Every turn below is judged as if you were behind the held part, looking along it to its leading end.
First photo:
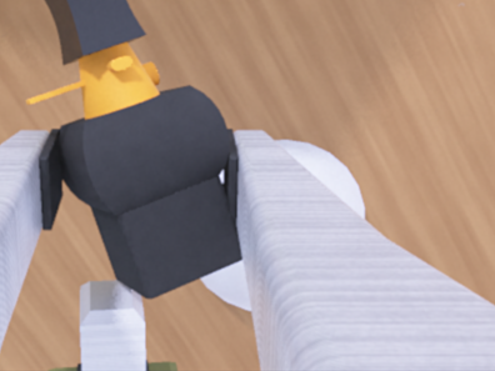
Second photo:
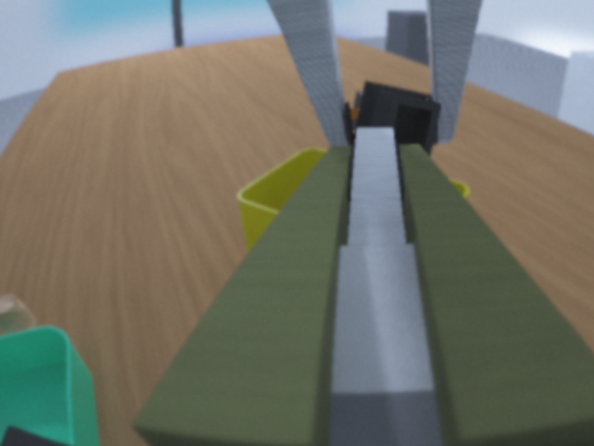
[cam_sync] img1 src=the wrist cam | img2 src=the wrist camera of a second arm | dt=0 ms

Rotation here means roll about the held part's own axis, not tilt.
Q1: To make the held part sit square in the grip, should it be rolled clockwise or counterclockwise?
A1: clockwise
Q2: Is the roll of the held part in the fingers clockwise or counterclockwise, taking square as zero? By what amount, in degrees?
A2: 19° counterclockwise
